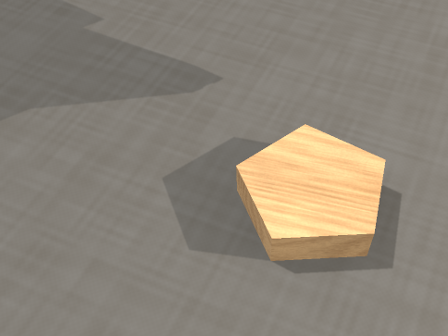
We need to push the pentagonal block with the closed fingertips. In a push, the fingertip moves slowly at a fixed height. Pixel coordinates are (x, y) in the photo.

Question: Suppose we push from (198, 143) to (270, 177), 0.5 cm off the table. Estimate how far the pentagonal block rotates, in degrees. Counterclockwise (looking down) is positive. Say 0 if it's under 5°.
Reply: 0
